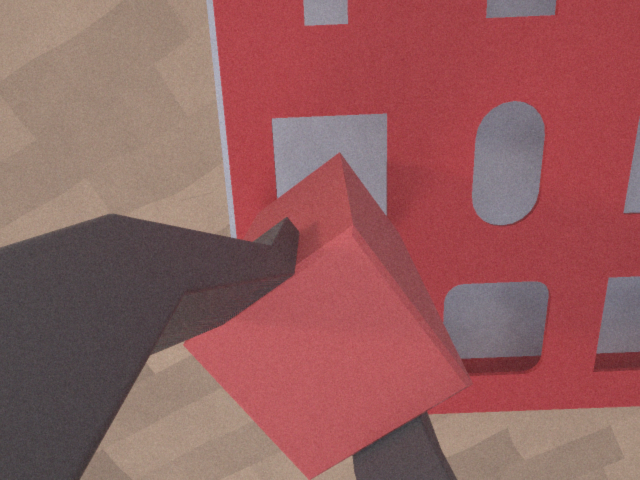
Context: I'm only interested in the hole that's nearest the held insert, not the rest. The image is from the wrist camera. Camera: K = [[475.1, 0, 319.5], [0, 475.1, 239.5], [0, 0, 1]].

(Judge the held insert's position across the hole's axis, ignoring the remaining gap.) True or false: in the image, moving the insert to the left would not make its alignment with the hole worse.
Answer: False
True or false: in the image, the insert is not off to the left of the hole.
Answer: False
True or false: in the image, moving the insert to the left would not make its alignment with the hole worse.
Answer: False
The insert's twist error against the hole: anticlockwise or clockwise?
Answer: The twist error is anticlockwise.
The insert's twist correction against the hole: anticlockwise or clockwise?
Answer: The twist correction is clockwise.
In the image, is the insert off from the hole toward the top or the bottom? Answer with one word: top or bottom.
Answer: bottom
